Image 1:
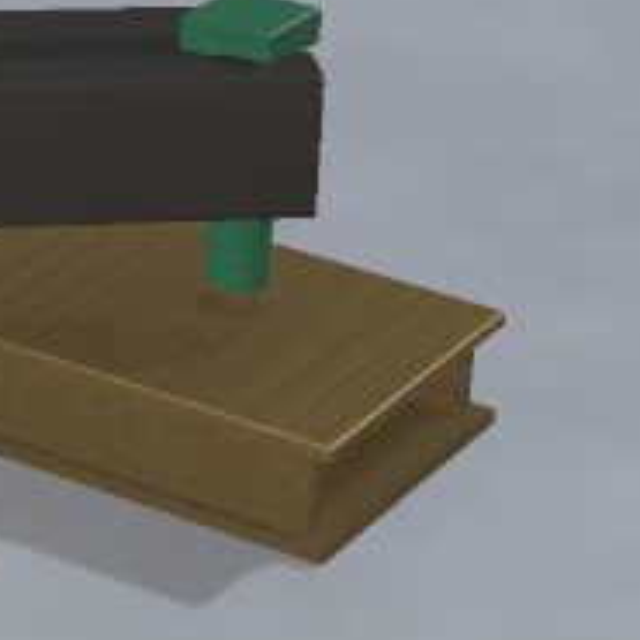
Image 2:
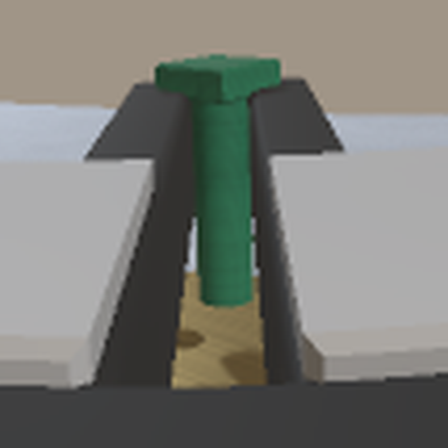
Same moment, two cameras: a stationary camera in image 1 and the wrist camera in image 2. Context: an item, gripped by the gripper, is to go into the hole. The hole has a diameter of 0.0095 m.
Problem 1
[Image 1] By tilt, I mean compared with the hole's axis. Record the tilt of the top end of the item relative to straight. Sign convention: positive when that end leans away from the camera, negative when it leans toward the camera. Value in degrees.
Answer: 2°
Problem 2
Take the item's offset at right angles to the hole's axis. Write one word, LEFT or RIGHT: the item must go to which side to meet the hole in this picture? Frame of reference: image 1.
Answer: LEFT
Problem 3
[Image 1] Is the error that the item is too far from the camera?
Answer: No
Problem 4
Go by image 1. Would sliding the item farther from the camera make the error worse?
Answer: No
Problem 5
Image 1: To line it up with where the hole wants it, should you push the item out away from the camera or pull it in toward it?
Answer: Push out
